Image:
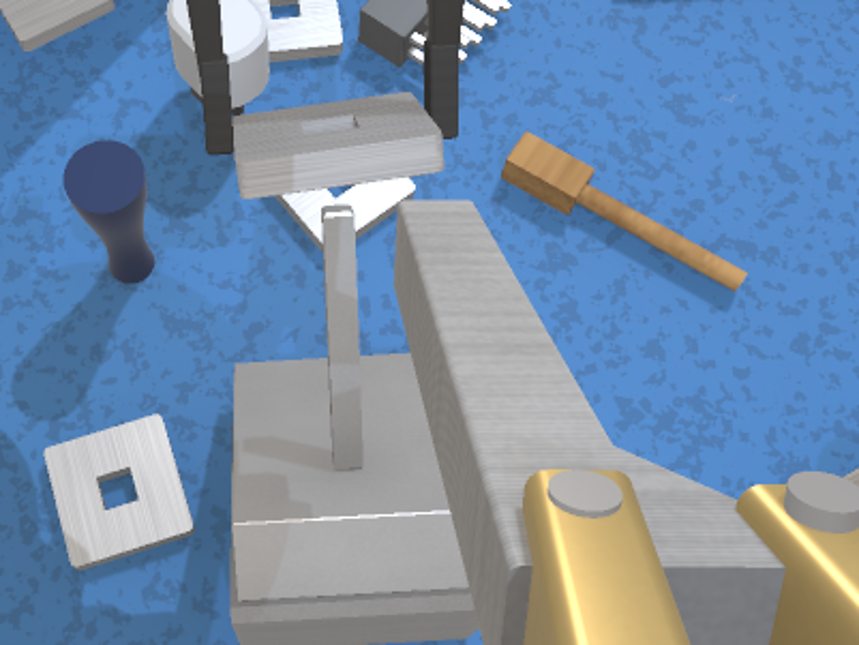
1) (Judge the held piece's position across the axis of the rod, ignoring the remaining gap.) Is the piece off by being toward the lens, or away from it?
Toward the lens, 35.8 mm.
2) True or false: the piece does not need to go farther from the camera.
False
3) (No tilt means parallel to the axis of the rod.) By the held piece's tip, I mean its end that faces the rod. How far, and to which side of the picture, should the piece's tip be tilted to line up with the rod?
4.2° to the left
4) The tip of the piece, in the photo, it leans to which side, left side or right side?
right
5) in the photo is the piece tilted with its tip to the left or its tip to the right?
right
